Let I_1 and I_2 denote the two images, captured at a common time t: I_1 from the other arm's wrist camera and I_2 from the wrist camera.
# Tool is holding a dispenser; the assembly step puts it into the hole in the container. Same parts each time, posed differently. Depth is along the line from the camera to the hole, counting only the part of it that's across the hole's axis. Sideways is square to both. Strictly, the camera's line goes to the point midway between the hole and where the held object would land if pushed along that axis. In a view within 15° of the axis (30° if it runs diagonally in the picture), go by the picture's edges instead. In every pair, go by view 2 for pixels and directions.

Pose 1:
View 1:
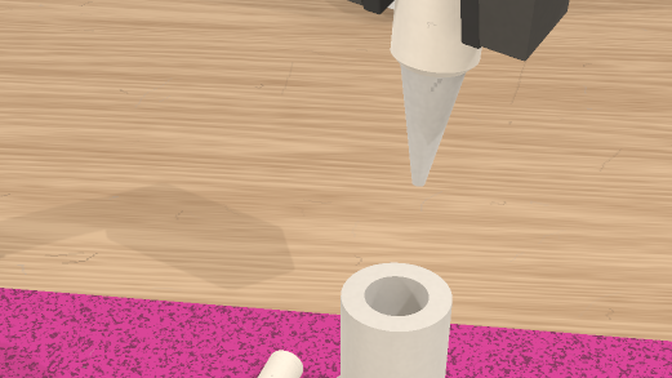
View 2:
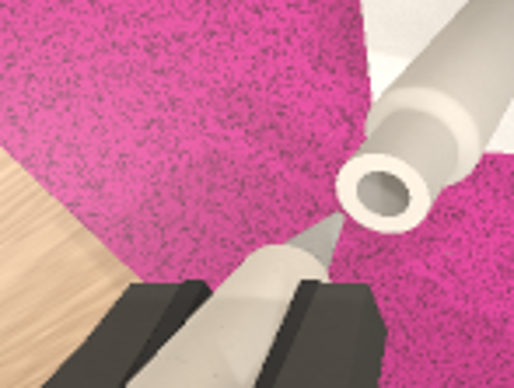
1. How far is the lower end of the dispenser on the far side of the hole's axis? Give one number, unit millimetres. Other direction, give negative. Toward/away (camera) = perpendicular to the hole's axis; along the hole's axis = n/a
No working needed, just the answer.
-3.4
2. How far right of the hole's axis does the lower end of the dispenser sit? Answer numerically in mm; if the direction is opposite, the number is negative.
-3.2
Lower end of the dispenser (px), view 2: (338, 217)
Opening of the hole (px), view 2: (383, 194)
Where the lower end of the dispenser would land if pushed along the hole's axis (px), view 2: (376, 169)

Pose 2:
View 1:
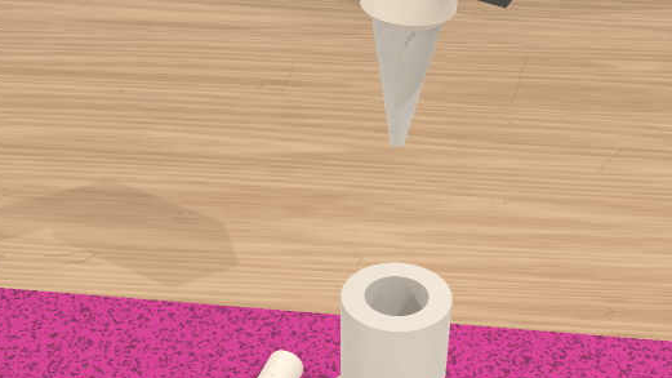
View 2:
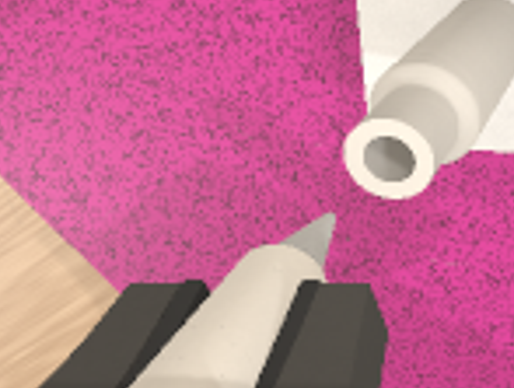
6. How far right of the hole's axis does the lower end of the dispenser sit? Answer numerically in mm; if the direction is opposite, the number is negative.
-1.3
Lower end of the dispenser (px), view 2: (330, 217)
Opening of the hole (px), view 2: (389, 159)
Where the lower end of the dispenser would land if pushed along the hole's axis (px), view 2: (381, 156)
